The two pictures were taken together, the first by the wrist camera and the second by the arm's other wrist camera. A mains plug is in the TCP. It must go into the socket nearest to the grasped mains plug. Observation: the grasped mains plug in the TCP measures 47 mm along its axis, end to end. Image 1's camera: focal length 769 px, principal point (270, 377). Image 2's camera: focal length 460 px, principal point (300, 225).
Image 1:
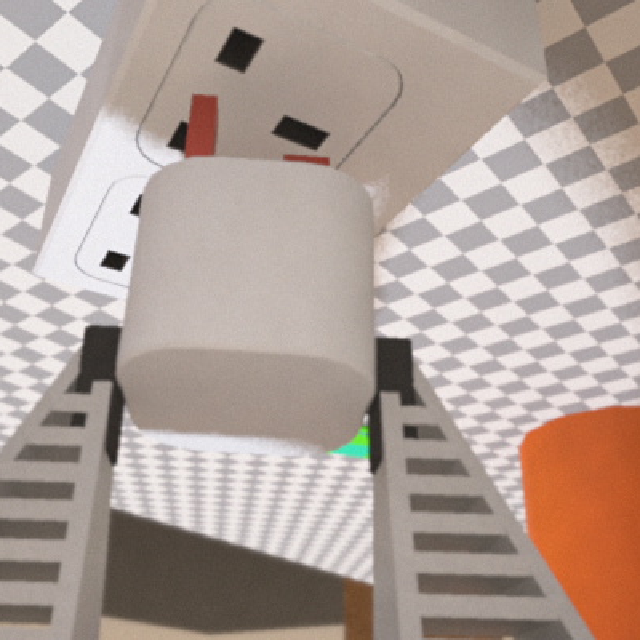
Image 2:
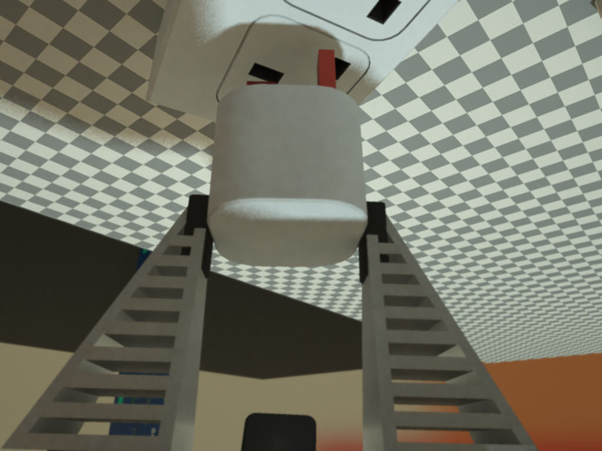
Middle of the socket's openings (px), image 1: (262, 118)
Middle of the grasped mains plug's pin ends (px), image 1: (262, 158)
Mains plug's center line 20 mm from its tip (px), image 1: (255, 254)
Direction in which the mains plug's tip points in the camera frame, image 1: [0.05, -0.90, 0.43]
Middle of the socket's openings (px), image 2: (289, 82)
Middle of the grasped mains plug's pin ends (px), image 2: (288, 85)
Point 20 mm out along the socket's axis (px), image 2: (288, 138)
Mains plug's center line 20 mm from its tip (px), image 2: (287, 144)
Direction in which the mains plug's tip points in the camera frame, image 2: [-0.01, -0.90, 0.43]
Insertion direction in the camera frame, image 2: [0.01, -0.90, 0.43]
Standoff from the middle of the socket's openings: 5.1 mm
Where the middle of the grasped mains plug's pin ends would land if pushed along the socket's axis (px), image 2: (288, 72)
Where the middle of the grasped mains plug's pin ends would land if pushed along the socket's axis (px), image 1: (263, 135)

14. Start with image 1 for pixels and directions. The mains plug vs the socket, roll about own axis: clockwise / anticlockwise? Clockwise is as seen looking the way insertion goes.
Anticlockwise

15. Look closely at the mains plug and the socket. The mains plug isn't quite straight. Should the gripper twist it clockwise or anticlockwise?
clockwise

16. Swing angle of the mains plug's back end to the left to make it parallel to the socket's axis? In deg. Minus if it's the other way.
-1

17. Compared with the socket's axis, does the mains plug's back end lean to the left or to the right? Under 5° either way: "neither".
neither

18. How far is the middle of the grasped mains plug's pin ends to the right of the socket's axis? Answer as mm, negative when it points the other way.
0.4

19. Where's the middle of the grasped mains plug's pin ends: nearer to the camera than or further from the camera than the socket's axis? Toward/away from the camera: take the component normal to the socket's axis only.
Further

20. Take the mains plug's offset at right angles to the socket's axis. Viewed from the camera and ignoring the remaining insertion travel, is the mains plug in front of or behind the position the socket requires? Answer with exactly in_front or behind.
behind

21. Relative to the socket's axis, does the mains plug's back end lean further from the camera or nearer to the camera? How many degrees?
0°
